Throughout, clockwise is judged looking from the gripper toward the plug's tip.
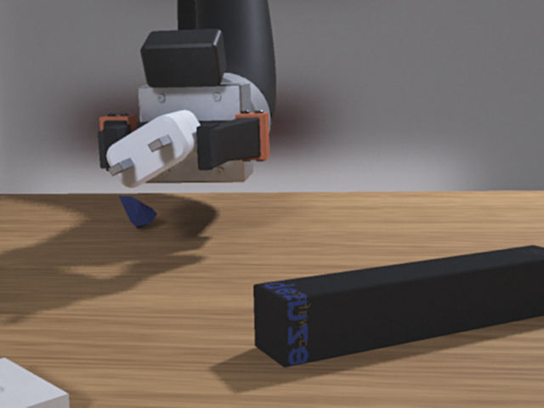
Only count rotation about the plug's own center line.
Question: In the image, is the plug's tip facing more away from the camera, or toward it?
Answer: toward
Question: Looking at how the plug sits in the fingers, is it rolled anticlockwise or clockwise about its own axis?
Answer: clockwise
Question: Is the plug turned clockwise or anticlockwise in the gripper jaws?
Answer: clockwise
